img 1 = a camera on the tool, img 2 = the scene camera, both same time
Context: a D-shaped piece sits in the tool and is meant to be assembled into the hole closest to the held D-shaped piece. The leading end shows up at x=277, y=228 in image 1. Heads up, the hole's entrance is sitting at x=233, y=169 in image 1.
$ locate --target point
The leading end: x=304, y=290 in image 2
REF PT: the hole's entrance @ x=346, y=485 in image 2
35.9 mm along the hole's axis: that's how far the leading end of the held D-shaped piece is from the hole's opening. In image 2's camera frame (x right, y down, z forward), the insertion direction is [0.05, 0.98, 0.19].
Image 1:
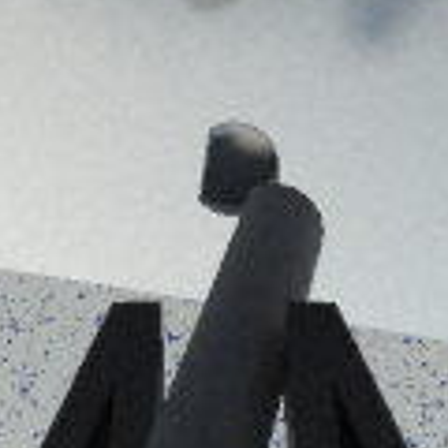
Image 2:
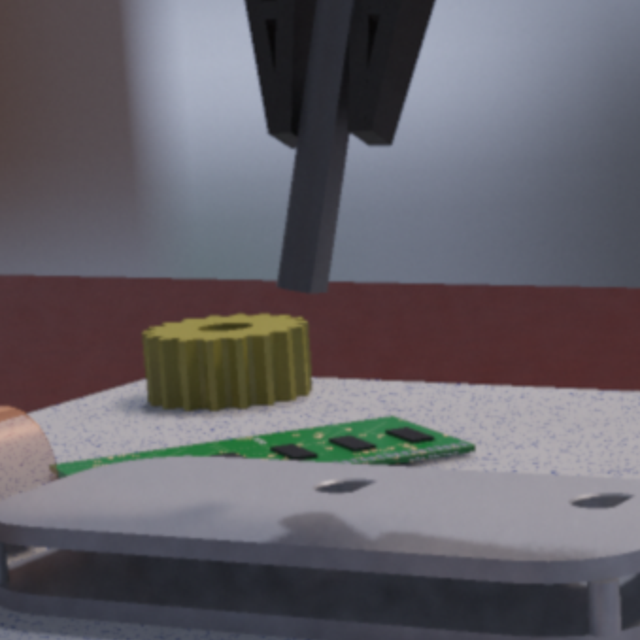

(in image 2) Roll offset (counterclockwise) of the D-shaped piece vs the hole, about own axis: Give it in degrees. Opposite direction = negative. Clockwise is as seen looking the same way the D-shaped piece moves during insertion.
9
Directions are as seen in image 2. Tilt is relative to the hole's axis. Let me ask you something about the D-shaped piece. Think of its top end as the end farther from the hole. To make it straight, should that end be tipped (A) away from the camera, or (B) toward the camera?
B
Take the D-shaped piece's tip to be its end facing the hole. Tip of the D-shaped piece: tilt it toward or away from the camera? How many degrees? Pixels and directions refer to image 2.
Away, 3°
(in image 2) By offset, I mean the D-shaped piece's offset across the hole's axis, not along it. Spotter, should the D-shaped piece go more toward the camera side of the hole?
No
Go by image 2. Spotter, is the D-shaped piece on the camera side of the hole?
Yes
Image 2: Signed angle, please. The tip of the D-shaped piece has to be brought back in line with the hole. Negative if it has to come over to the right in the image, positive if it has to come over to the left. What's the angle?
-12°
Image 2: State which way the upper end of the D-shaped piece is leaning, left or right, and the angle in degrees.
Right, 12 degrees
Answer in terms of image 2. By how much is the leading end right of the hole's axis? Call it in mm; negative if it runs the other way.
-5
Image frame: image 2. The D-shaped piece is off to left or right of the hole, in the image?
Left
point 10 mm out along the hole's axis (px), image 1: x=234, y=189
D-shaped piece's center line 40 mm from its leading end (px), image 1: x=206, y=438
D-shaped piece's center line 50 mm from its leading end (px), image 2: x=344, y=6
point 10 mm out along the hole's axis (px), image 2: x=342, y=431
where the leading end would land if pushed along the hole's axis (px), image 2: x=317, y=489
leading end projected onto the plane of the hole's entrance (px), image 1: x=267, y=147
